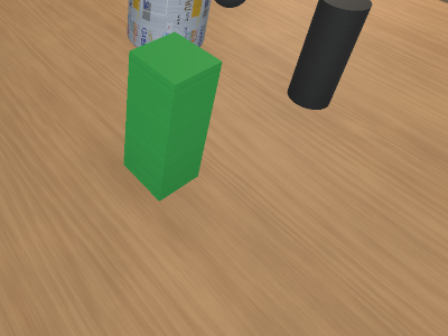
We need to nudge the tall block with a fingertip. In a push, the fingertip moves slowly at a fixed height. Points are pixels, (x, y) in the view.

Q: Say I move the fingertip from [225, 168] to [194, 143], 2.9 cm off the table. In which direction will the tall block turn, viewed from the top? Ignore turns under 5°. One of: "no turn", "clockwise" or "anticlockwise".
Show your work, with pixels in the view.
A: In the view, it goes mostly left.
The center of mass is at [166, 119]. Projected to the push's height, it's at [164, 140].
The push's line passes above the center of mass.
Pushing left, above the center of mass, turns it counterclockwise.
Answer: anticlockwise
